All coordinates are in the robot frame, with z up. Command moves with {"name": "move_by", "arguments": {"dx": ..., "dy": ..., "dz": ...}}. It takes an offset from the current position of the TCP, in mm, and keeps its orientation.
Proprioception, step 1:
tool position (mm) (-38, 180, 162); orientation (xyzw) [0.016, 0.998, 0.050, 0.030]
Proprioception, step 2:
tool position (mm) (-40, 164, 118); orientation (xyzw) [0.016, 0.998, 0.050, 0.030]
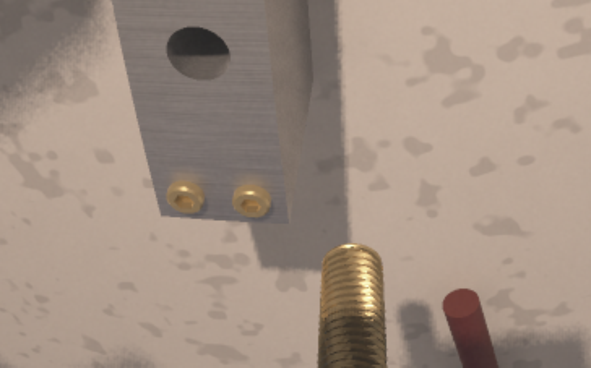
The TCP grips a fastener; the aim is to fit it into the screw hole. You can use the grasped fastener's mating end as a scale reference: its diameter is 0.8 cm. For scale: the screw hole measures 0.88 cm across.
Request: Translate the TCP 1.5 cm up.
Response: {"name": "move_by", "arguments": {"dx": 0, "dy": 0, "dz": 15}}
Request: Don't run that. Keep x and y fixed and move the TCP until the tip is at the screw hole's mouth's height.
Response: {"name": "move_by", "arguments": {"dx": 0, "dy": 0, "dz": -16}}
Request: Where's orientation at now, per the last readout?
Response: [0.016, 0.998, 0.050, 0.030]
